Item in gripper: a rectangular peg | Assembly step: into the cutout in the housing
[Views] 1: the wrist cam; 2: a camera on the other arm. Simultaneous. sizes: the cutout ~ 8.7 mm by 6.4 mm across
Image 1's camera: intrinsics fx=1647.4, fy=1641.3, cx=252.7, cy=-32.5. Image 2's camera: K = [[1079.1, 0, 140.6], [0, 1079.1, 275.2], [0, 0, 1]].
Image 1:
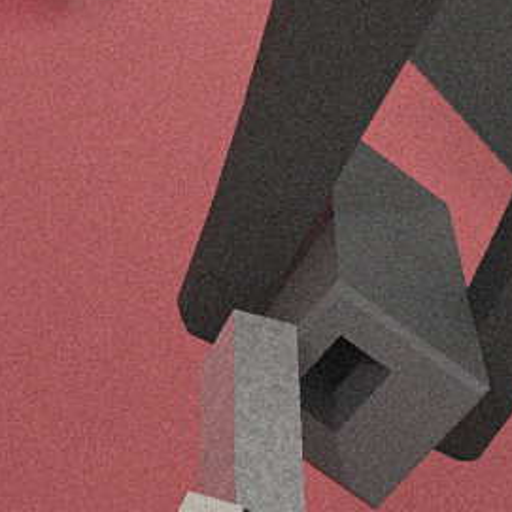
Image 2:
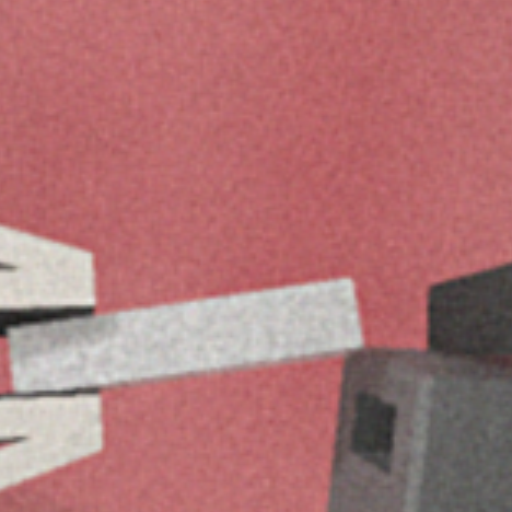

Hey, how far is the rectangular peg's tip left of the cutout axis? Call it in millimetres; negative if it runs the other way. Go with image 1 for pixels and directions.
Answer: 8.5

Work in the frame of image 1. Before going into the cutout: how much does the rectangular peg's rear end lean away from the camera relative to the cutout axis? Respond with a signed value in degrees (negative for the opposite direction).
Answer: 21

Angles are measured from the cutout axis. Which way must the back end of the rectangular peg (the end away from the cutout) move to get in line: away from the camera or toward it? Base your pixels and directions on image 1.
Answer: Toward it

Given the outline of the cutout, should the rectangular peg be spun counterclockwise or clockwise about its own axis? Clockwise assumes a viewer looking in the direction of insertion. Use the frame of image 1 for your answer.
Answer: Clockwise

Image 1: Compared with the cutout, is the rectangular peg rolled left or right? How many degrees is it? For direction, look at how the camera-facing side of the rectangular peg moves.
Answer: Left, 16°

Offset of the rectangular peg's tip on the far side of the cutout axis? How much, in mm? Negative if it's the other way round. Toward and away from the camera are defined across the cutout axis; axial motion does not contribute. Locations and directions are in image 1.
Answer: -6.1

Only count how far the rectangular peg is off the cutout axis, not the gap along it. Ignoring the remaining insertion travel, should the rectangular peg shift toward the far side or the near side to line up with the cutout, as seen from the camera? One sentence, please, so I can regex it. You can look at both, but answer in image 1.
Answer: It should shift toward the far side.

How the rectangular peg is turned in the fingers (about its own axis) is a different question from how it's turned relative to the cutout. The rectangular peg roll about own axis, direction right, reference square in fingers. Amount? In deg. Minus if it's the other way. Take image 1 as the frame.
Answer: 0

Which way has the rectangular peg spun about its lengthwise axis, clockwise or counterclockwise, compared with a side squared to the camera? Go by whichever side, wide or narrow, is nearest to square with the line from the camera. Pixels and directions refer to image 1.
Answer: Clockwise
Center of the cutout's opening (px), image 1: x=337, y=384
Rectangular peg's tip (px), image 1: x=248, y=345
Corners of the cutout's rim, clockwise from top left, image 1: x=340, y=334, x=392, y=371, x=335, y=433, x=283, y=397
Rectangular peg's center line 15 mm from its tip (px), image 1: x=250, y=482
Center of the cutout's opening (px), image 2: x=372, y=430
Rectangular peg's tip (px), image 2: x=351, y=317
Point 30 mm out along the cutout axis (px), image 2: x=57, y=417
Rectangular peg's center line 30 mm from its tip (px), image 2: x=34, y=364
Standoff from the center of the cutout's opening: 3.1 mm
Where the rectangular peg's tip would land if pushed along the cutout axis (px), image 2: x=381, y=319
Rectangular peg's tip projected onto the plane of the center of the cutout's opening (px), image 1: x=248, y=328

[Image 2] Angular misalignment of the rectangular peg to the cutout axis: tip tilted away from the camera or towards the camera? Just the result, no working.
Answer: Towards

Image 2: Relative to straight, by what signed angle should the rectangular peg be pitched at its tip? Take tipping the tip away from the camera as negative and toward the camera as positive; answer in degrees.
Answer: -17°
